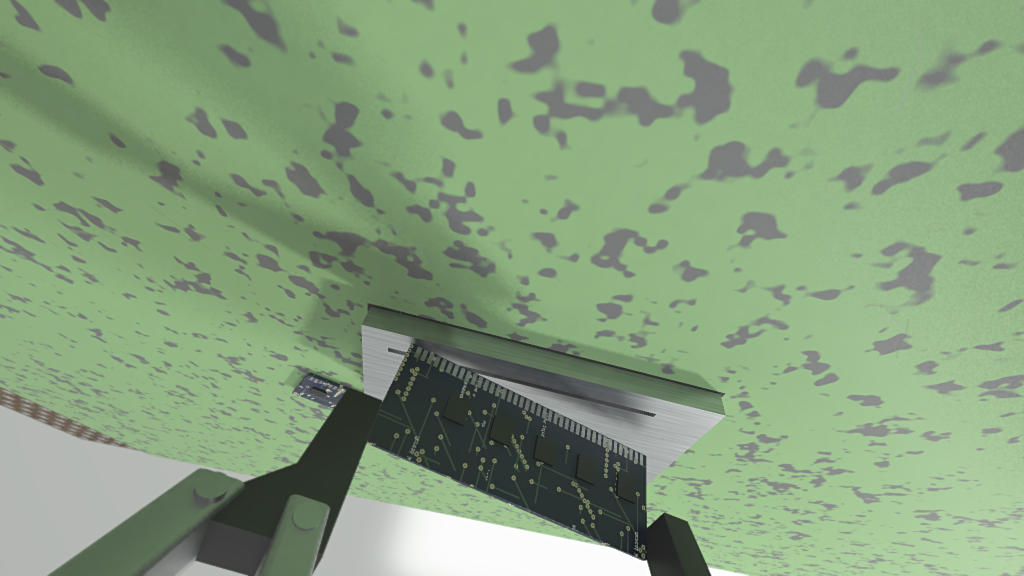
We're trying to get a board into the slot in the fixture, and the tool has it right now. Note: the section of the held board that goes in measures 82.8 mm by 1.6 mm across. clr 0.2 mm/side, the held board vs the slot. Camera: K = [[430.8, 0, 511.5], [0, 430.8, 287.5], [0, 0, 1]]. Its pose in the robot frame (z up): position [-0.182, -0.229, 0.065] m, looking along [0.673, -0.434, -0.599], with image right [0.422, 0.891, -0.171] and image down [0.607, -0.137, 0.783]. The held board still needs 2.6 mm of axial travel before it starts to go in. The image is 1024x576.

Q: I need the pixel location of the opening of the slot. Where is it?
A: (523, 383)
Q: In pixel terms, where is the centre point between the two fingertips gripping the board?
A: (523, 475)
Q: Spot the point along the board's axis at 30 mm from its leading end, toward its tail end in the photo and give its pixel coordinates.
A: (514, 504)
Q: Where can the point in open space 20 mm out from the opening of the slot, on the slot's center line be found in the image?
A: (514, 445)
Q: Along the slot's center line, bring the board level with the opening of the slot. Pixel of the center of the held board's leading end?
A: (535, 395)
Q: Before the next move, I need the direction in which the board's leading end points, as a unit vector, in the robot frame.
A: [0.15, -0.02, -0.99]
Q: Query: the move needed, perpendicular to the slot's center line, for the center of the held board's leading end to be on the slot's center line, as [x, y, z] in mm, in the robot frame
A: [-6.9, -1.2, -0.8]
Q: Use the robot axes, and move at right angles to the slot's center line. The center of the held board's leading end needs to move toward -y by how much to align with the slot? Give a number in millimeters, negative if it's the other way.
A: +1.2
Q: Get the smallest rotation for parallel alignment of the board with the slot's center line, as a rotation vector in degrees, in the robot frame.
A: [-5, 1, -1]
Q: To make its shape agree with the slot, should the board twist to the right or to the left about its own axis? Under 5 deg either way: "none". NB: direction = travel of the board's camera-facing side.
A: left
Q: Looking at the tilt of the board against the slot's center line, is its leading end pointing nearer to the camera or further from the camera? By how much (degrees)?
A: nearer, 1 deg
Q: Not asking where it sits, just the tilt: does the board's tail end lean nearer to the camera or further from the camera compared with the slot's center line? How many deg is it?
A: further, 1 deg
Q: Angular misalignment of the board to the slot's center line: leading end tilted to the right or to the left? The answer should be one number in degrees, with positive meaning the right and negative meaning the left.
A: +4
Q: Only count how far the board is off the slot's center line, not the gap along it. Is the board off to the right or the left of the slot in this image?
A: The right
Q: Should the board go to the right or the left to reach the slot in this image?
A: The left
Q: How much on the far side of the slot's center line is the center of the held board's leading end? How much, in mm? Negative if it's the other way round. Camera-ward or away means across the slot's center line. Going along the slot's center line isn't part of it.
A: +5.7
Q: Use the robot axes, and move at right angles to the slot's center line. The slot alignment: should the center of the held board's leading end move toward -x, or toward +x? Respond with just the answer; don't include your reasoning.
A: -x
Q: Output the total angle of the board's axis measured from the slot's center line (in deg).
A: 5 deg
